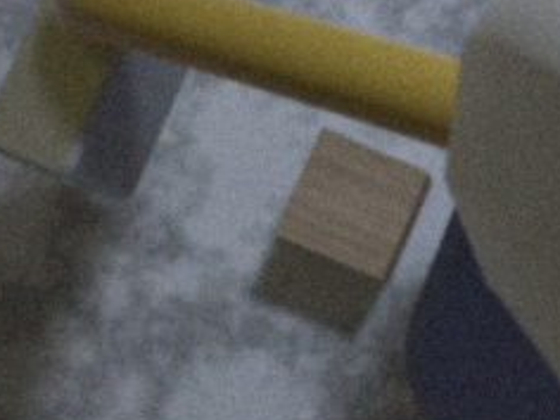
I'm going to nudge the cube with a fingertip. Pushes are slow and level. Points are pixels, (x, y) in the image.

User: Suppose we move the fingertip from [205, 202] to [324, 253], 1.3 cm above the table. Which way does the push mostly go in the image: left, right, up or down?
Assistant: right

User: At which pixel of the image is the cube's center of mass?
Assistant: [356, 207]

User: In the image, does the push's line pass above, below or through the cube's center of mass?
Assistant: Below it

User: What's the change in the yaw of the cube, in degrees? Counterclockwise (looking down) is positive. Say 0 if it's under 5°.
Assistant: 37
